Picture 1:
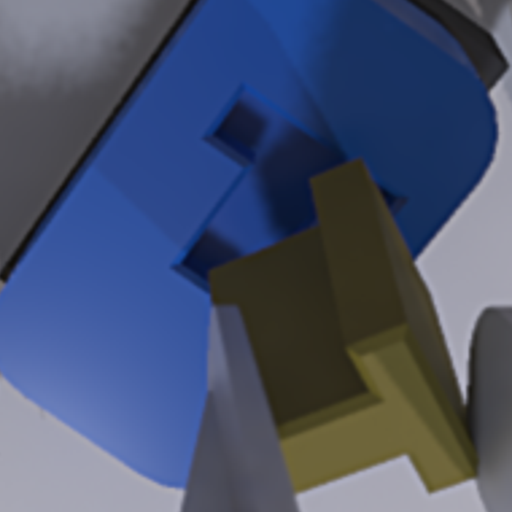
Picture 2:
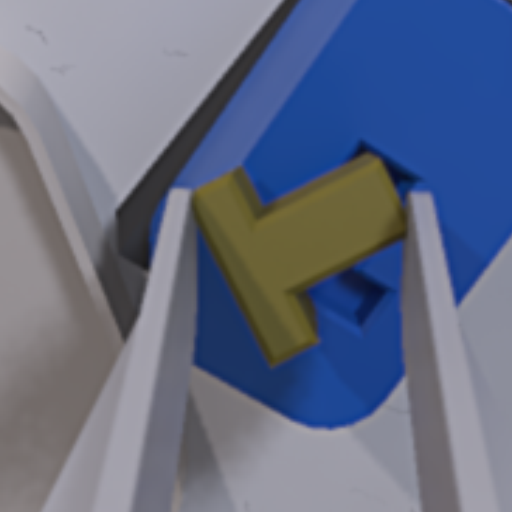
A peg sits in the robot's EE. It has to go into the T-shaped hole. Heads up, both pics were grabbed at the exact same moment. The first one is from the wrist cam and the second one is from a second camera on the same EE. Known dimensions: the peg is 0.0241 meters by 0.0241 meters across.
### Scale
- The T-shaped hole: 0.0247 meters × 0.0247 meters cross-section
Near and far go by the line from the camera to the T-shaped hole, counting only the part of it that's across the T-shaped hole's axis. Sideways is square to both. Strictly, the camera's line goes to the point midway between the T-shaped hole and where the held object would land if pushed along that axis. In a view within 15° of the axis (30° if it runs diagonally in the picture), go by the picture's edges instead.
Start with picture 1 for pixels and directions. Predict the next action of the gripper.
Tilt the peg's back end 7° left and 17° towards the camera, pivoting on its leading end. Turn it 29° counterclockwise, as seen from its back end. Shift the peg 6 mm left and 4 mm towards the camera. Then slide it straight in.
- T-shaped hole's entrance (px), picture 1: (265, 218)
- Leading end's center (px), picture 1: (309, 259)
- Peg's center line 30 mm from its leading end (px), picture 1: (340, 419)
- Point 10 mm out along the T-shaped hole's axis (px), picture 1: (263, 242)
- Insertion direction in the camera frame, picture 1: [0.12, -0.28, 0.95]
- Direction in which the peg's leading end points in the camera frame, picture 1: [0.00, -0.55, 0.84]
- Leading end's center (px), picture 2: (310, 220)
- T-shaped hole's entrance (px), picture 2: (343, 229)
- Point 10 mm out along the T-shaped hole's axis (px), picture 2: (353, 254)
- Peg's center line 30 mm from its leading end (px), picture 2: (312, 237)
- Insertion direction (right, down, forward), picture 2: [-0.12, -0.34, 0.93]
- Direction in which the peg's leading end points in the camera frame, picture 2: [0.01, -0.05, 1.00]
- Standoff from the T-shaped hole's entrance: 5 mm
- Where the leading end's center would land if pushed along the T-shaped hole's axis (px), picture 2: (306, 208)
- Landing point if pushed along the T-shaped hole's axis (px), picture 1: (308, 246)
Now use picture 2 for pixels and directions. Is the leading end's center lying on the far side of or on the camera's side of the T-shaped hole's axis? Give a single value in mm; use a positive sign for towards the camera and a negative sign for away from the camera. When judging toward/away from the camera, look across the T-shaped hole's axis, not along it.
5
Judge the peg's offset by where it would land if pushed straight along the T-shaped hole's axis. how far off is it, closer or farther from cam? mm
closer, 5 mm
